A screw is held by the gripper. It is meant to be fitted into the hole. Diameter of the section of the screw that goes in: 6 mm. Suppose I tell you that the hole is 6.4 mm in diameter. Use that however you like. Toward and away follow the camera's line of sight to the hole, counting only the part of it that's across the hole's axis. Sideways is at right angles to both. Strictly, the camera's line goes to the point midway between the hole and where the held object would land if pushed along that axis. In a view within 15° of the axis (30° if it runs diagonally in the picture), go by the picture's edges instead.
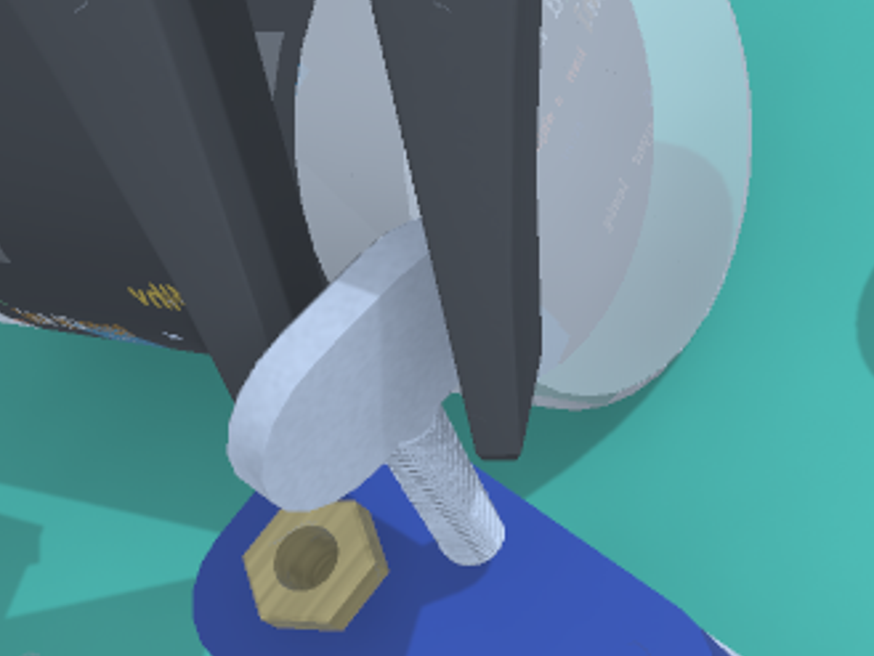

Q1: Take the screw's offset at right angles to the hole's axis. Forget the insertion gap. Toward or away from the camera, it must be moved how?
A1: Away from the camera
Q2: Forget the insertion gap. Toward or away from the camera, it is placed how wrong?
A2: Too much toward the camera
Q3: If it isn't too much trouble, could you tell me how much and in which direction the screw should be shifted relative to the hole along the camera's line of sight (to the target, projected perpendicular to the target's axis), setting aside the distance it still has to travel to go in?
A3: 13 mm away from the camera
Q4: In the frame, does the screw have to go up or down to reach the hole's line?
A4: It has to go down in the frame.
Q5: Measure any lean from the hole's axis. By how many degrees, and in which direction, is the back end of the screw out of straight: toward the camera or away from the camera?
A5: 8°, toward the camera
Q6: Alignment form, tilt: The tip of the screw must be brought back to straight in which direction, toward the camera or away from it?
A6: The tip must be brought back 8° toward the camera.
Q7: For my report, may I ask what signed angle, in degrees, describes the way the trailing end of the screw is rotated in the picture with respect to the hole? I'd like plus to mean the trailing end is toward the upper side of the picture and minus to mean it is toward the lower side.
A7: +9°
